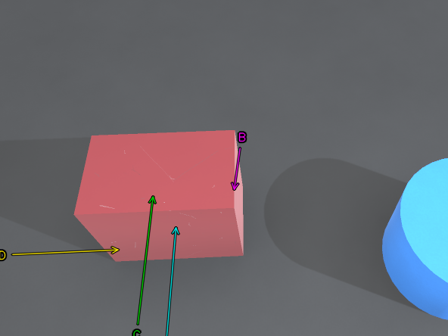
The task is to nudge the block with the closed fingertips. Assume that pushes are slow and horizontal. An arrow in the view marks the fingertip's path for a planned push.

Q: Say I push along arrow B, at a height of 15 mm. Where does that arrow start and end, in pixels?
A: From (240, 147) to (234, 189)

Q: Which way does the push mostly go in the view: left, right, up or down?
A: down

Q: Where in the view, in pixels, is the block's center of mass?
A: (171, 199)

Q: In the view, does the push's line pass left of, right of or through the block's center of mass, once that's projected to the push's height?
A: Right of it

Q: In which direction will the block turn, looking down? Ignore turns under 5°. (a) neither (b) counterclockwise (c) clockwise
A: c
